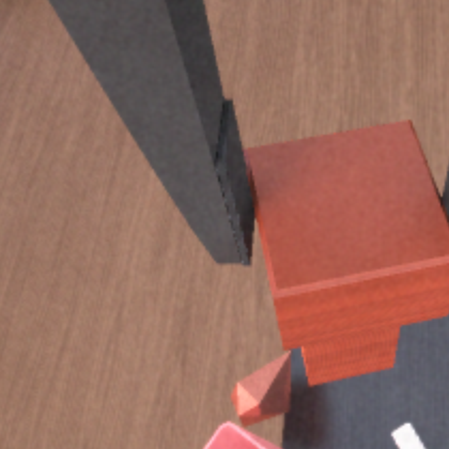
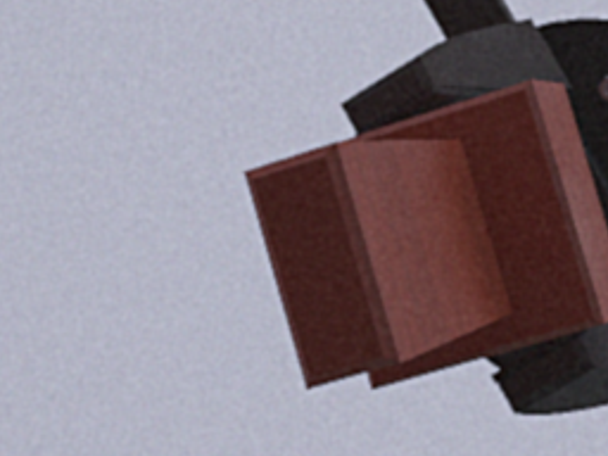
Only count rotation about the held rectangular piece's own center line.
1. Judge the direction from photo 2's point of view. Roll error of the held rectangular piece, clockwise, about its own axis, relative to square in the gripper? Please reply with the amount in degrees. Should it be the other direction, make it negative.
+13

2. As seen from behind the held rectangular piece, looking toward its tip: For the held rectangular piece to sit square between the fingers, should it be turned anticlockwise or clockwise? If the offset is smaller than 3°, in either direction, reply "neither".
Clockwise

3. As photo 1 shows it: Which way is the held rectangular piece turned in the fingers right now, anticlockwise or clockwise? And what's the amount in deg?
13° anticlockwise

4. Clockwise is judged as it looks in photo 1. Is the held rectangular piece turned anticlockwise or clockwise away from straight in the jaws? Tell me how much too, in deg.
13° anticlockwise
